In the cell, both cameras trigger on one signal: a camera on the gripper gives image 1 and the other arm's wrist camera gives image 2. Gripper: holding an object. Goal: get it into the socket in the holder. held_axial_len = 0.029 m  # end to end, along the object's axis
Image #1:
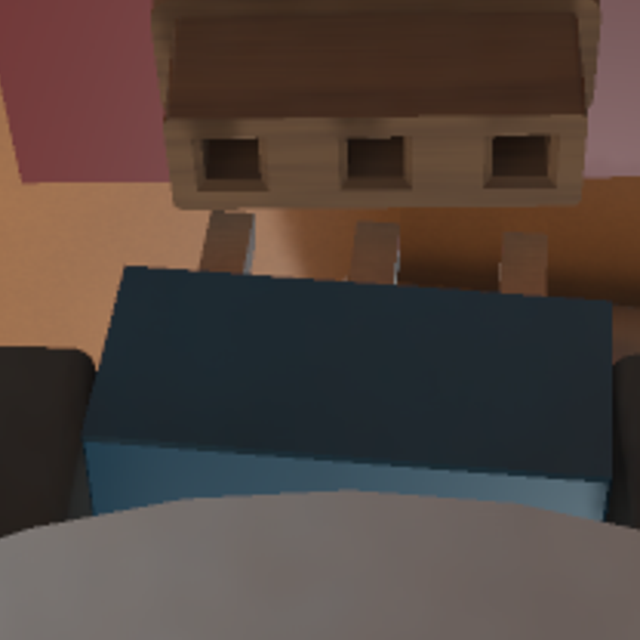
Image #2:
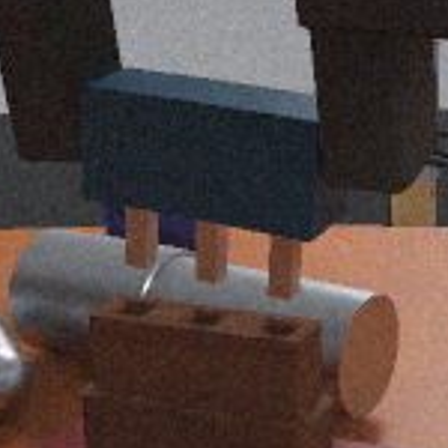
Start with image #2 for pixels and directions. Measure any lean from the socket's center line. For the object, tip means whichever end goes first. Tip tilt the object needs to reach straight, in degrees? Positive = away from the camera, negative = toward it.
-5.6°

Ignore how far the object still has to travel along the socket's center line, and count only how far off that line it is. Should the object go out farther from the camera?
No

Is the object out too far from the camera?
Yes
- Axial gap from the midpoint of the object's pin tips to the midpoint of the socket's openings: 5.2 mm
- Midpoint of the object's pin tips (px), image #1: (378, 238)
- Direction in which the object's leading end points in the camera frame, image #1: [0.09, -0.71, 0.70]
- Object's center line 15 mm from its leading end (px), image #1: (361, 371)
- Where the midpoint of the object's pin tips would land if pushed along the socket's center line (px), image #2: (212, 309)
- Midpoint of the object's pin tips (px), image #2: (211, 277)
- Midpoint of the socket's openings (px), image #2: (203, 317)
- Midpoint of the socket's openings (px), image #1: (375, 163)
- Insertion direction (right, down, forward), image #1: [0.01, -0.76, 0.65]

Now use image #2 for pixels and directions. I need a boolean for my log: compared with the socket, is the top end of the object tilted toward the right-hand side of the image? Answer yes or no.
yes
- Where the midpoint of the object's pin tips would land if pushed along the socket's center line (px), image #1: (378, 193)
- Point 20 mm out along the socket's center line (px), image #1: (375, 350)

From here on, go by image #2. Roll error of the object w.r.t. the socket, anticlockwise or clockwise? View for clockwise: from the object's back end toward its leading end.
Clockwise

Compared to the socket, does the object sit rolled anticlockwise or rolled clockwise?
Clockwise

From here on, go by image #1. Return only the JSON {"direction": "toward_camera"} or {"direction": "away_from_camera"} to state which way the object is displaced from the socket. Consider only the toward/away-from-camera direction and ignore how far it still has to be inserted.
{"direction": "away_from_camera"}

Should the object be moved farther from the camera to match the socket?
No
